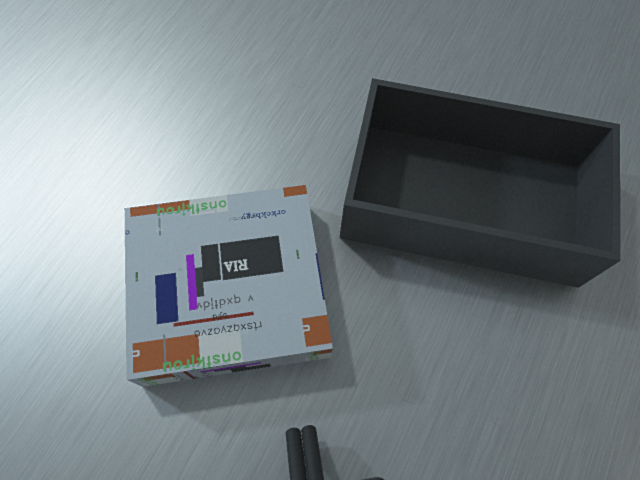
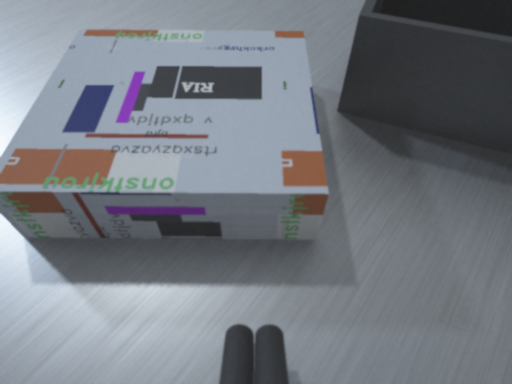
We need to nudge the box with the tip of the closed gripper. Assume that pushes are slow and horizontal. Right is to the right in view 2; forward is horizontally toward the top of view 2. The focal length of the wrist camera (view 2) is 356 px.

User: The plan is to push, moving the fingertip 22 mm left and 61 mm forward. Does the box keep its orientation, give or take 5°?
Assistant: Yes
